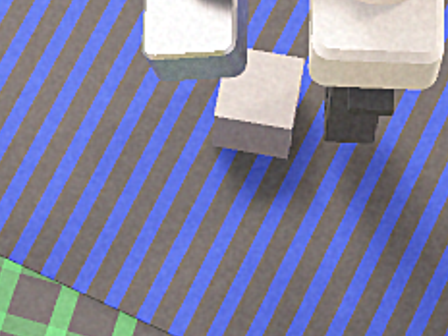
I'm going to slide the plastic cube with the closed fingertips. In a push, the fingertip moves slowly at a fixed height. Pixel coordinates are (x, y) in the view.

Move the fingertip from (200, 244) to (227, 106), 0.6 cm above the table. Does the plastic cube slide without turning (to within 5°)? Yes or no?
No
